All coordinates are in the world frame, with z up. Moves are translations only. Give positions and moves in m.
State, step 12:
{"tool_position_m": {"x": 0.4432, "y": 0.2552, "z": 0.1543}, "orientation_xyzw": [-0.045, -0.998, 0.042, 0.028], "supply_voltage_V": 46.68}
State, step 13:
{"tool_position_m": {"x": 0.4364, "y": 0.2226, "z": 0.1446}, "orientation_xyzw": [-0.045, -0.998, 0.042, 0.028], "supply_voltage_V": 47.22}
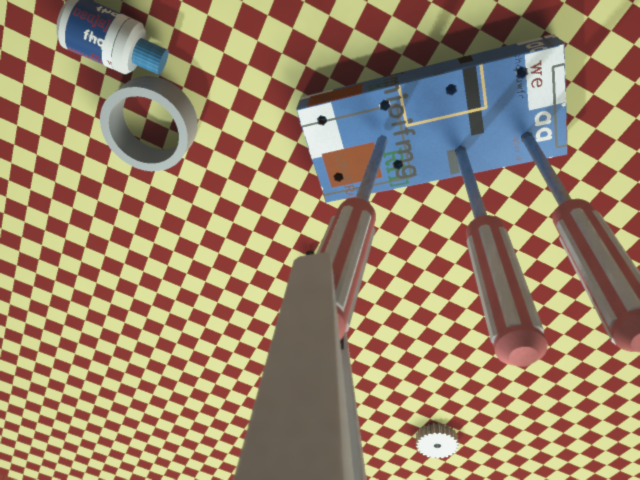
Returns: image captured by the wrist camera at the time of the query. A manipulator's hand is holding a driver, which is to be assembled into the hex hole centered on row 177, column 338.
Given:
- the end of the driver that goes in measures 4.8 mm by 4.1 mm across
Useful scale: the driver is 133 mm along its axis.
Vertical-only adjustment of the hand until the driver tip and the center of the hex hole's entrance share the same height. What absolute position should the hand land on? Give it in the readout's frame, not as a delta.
{"x": 0.4364, "y": 0.2226, "z": 0.1398}
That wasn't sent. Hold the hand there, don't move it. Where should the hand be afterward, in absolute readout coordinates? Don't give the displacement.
{"x": 0.4364, "y": 0.2226, "z": 0.1446}
